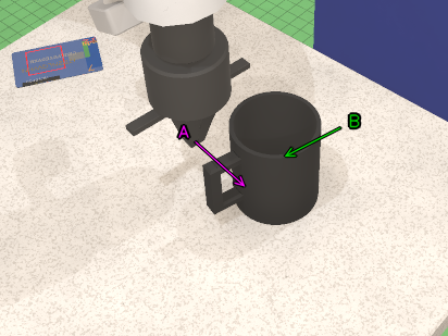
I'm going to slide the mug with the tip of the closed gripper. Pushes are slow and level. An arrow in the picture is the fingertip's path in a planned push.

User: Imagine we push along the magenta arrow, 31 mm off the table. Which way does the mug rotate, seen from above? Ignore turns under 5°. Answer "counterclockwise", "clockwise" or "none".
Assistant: counterclockwise
